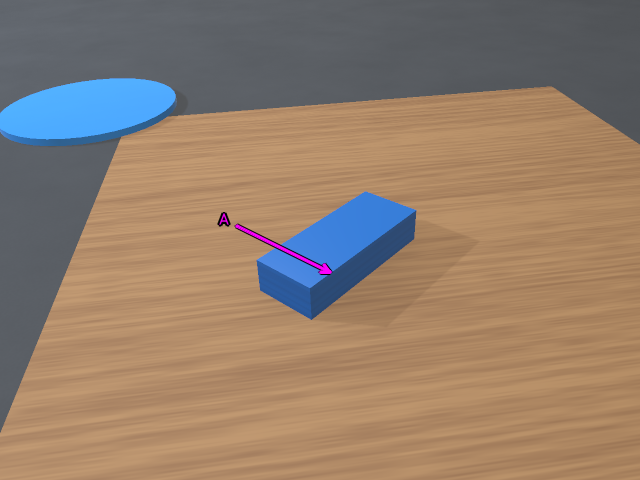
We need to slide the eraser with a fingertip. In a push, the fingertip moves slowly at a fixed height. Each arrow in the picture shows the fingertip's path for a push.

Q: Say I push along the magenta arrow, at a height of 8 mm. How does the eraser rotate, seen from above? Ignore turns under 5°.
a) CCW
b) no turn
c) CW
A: a
